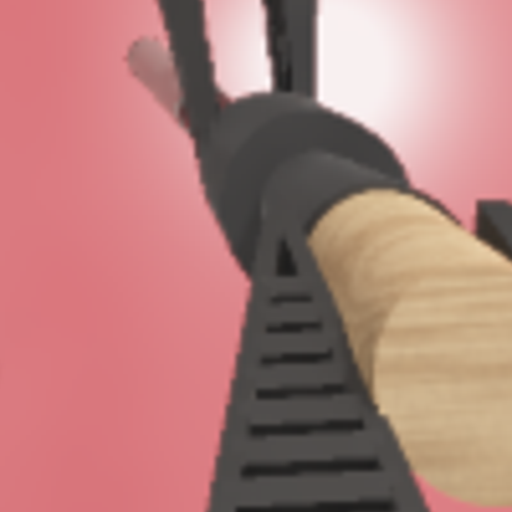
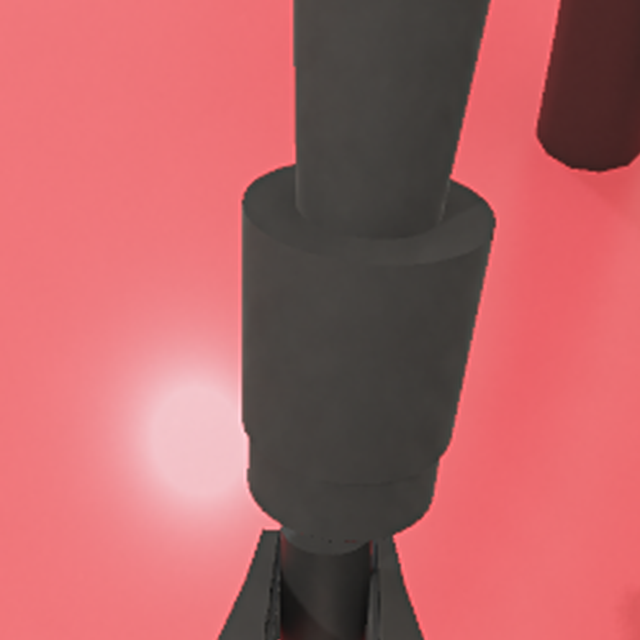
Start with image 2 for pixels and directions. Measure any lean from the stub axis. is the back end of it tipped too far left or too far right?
right

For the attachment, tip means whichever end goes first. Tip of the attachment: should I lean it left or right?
Right.

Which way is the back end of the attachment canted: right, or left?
It's canted right.

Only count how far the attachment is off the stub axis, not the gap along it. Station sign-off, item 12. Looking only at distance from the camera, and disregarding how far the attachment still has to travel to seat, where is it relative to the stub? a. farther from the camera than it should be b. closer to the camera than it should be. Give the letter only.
b

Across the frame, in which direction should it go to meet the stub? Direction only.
left

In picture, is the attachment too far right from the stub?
Yes

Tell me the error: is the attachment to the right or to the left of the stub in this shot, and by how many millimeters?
To the right, 1 millimeter
